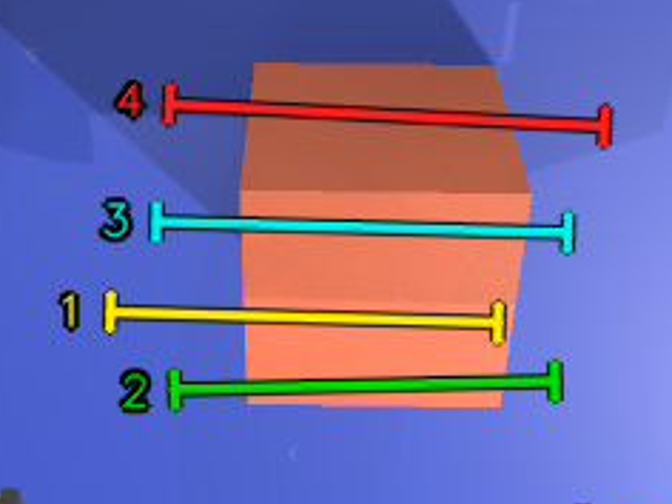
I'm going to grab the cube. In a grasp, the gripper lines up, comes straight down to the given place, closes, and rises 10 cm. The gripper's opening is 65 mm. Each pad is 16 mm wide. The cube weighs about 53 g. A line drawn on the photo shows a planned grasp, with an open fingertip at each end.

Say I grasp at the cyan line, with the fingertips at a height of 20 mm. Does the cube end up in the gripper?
Yes
